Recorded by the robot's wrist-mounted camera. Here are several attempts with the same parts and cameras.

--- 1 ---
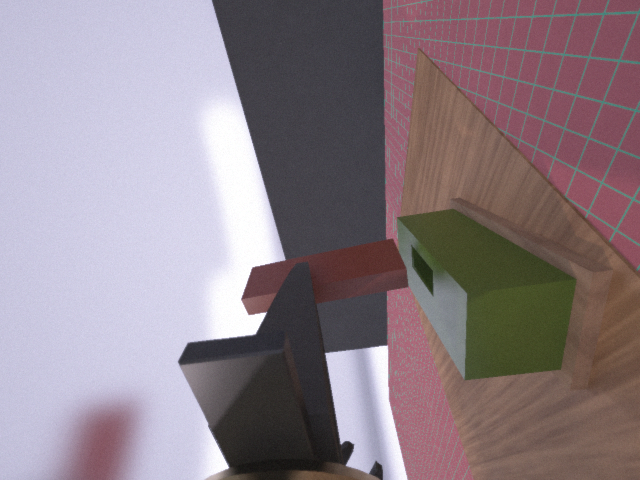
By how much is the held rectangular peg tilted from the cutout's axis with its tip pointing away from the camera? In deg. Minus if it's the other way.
-4.2
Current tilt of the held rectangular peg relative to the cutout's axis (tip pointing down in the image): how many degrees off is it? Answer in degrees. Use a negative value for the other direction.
-2.8
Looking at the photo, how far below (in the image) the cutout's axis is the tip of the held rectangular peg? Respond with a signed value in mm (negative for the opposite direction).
-6
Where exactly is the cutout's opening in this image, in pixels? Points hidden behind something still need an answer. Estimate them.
[421, 268]
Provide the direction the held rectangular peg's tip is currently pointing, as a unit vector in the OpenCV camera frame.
[0.97, -0.20, -0.13]
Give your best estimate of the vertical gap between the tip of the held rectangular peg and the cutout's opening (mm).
9 mm

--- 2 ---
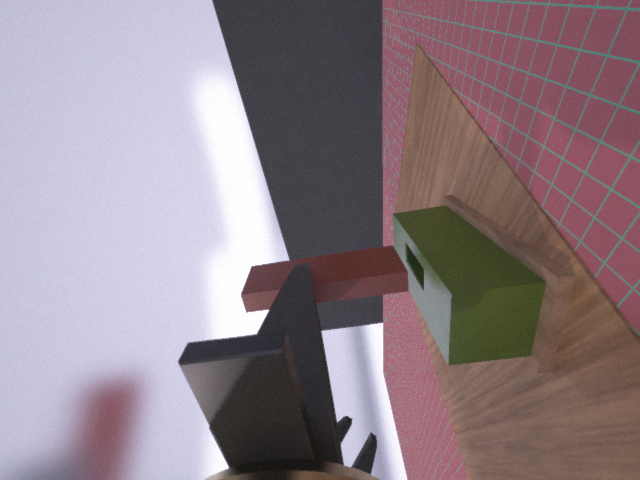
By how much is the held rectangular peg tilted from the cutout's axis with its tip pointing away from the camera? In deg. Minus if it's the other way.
0.0
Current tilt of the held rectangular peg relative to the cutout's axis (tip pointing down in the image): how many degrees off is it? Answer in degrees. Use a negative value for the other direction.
0.0
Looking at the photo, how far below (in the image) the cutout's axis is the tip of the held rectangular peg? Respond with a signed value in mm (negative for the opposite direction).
0
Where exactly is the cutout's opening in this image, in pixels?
[413, 264]
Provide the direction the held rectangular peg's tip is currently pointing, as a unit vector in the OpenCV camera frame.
[0.99, -0.15, -0.07]
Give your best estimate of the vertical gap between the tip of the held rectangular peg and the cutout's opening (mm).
9 mm

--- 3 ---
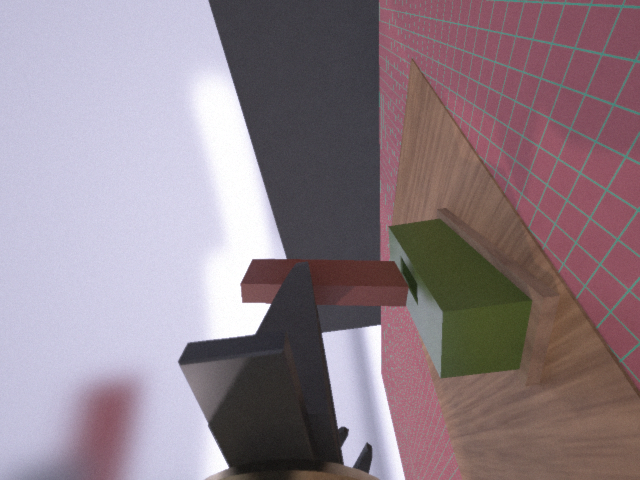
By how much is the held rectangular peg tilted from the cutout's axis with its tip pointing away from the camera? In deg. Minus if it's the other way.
+4.7
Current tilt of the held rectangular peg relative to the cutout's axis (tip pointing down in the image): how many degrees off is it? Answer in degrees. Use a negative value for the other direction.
+8.9
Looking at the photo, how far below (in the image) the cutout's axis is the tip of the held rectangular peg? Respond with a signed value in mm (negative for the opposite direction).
+2
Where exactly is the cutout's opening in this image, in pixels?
[408, 278]
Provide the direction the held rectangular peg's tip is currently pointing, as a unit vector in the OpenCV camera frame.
[1.00, 0.02, -0.01]
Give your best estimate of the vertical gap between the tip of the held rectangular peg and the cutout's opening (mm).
7 mm

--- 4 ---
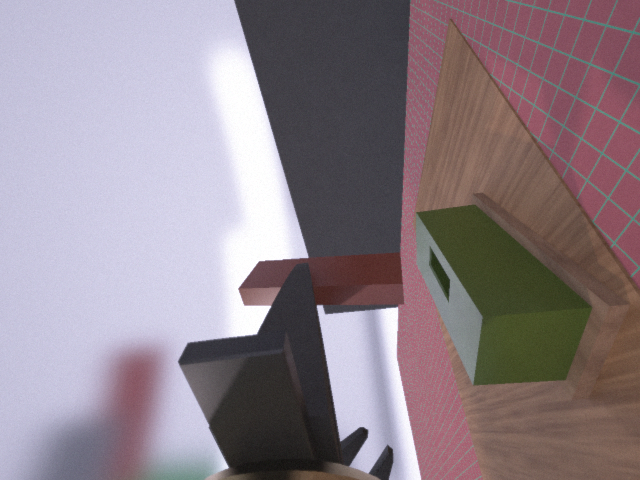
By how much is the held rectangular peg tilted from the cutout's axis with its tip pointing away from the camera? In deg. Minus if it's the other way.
-8.2
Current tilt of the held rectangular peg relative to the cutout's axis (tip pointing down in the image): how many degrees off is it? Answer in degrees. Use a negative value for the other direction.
+4.2
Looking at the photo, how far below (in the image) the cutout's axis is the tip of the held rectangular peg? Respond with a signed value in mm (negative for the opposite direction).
0
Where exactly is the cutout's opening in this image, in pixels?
[438, 272]
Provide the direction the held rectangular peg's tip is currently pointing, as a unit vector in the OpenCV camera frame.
[0.96, -0.07, -0.28]
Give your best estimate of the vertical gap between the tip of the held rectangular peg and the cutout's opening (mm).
22 mm

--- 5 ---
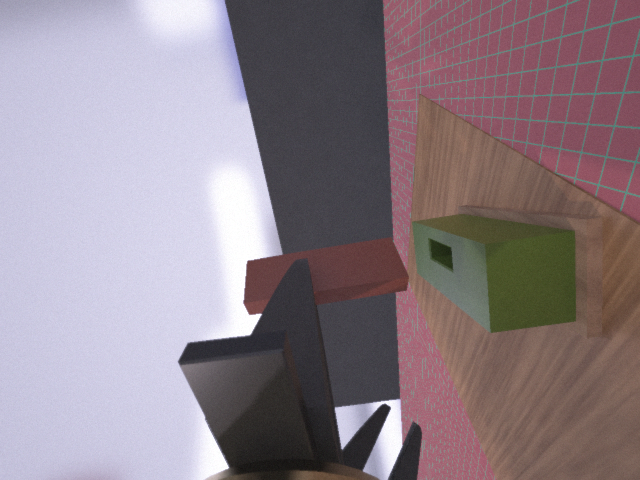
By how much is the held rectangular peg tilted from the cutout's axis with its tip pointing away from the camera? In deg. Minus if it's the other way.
+2.0
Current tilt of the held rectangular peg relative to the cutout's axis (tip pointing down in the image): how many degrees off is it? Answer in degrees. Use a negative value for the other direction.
-0.6
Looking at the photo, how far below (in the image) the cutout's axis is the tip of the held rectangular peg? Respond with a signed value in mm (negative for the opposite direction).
+2
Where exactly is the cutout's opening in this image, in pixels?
[439, 253]
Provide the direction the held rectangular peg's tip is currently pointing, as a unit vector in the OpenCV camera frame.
[0.99, -0.16, -0.01]
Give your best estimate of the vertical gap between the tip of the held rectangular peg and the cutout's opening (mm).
28 mm
